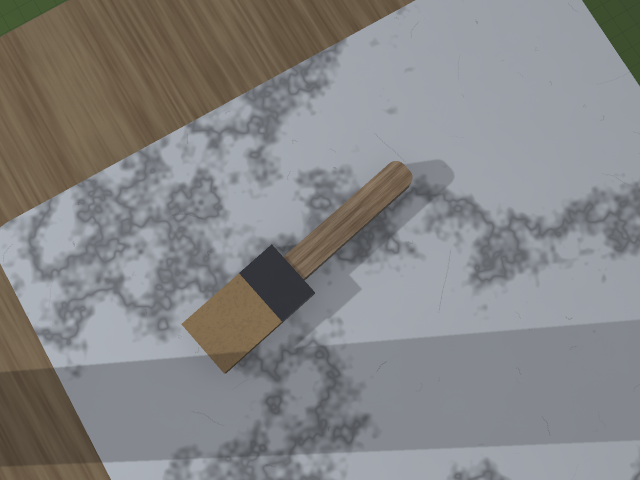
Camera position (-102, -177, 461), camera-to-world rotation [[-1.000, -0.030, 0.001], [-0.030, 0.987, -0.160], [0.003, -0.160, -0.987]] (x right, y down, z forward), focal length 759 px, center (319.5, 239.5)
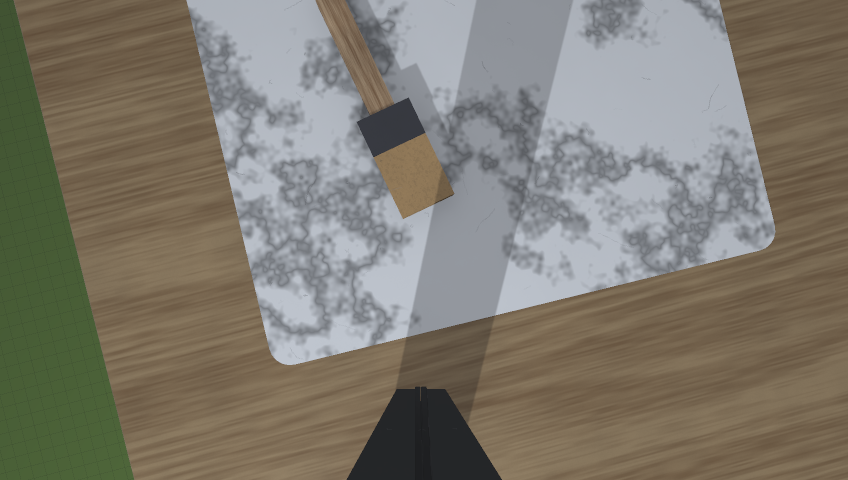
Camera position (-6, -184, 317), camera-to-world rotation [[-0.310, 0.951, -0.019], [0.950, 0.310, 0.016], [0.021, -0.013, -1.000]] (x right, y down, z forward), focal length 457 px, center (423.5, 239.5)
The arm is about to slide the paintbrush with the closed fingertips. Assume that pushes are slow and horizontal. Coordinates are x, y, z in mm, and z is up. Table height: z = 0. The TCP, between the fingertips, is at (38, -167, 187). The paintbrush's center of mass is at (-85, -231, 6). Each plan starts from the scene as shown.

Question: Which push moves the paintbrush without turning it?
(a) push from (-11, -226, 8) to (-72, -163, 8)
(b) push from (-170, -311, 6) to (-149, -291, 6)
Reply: (b)

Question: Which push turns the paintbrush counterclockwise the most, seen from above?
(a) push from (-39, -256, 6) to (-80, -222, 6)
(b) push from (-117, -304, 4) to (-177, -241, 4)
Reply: (a)

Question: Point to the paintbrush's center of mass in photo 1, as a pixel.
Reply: (291, 271)
